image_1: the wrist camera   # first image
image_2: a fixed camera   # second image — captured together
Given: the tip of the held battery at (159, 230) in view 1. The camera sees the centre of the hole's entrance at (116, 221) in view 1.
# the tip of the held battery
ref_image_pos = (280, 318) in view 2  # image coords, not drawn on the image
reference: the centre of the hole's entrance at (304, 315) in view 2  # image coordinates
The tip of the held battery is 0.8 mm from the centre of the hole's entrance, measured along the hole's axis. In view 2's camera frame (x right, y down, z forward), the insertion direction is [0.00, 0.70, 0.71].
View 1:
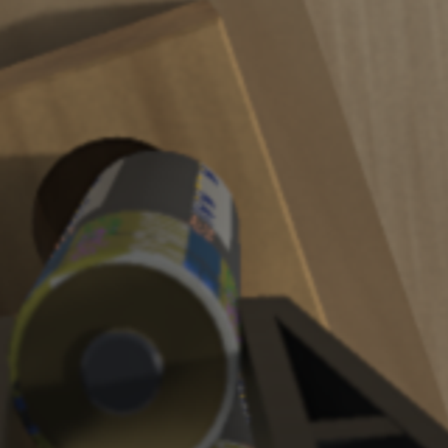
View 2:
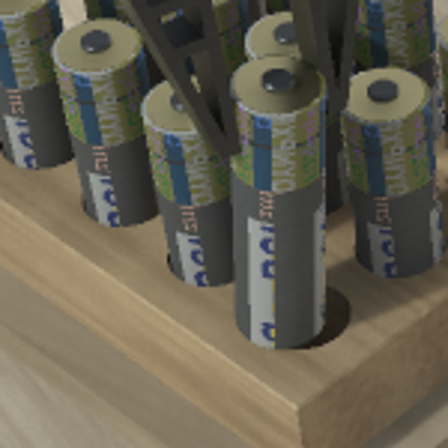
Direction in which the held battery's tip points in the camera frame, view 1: [0.08, 0.05, 0.99]
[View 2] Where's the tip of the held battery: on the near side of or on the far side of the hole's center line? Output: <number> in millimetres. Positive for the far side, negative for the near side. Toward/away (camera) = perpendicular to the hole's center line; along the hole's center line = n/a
-0.6
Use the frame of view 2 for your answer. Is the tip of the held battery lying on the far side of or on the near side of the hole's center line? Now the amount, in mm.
Near side, 0.6 mm
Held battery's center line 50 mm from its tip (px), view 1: (122, 369)
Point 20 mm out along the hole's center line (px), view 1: (121, 278)
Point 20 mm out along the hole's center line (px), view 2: (290, 225)
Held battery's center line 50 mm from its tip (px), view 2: (277, 84)
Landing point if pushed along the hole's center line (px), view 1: (159, 228)
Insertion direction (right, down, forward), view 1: [0.00, 0.00, 1.00]
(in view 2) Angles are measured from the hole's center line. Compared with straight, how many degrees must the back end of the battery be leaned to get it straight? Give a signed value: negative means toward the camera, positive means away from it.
+2°
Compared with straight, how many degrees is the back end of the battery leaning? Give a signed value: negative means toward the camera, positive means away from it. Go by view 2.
-2°
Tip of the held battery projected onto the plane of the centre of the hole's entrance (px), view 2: (280, 322)
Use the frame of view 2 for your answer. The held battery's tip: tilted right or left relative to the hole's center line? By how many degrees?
Left, 6 deg
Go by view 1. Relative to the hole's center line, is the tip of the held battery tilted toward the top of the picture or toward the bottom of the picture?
Down
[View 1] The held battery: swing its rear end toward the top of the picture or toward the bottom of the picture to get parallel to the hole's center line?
Down
